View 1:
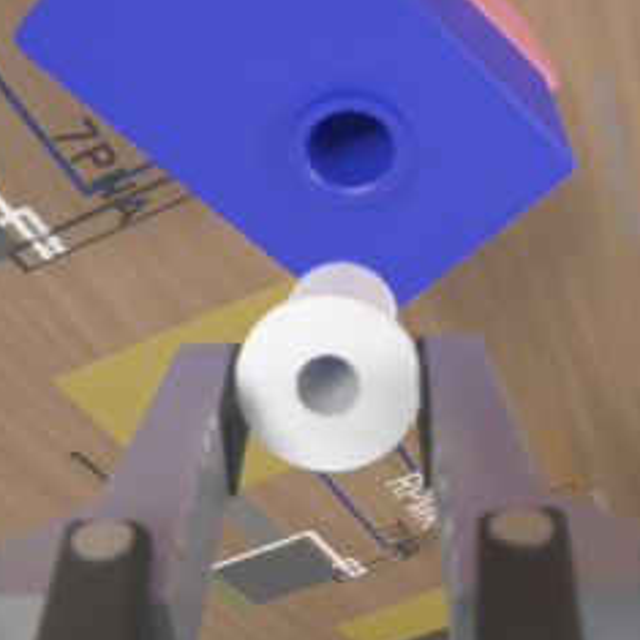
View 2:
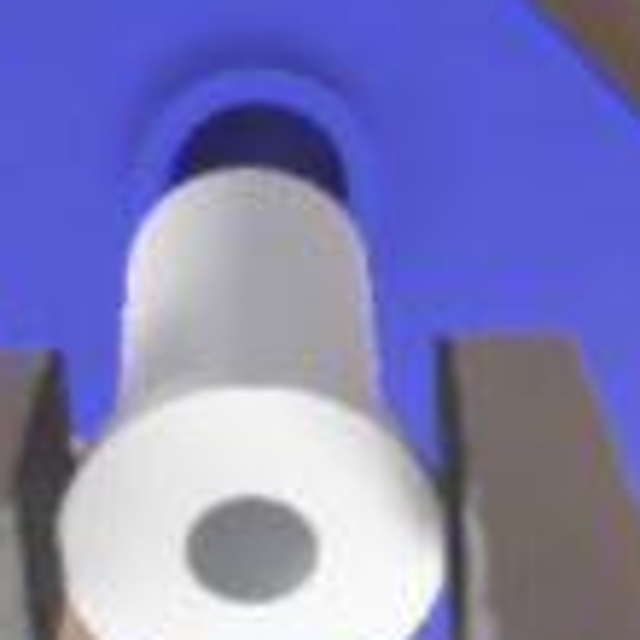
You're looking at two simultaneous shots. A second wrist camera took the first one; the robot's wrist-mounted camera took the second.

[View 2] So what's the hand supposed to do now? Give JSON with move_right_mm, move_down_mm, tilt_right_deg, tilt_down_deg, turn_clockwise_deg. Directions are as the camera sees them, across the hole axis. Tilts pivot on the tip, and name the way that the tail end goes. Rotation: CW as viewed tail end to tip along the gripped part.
{"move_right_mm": -0.5, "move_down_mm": -0.7, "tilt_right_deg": -2, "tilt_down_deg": -22, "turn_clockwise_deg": 0}
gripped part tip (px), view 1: (341, 317)
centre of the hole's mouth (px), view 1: (350, 152)
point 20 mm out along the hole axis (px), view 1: (348, 215)
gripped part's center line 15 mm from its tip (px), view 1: (335, 349)
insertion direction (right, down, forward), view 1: [-0.01, -0.54, 0.84]
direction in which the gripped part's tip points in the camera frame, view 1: [0.02, -0.18, 0.98]
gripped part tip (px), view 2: (248, 275)
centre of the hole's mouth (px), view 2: (257, 192)
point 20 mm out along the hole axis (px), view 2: (251, 217)
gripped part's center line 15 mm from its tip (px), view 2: (249, 409)
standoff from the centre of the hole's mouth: 47 mm
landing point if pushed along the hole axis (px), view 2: (264, 200)
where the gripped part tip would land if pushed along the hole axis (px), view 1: (346, 148)

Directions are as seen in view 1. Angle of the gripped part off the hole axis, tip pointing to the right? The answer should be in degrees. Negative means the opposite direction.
2

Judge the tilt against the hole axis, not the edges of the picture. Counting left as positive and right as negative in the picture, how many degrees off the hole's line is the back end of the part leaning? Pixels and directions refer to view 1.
2°
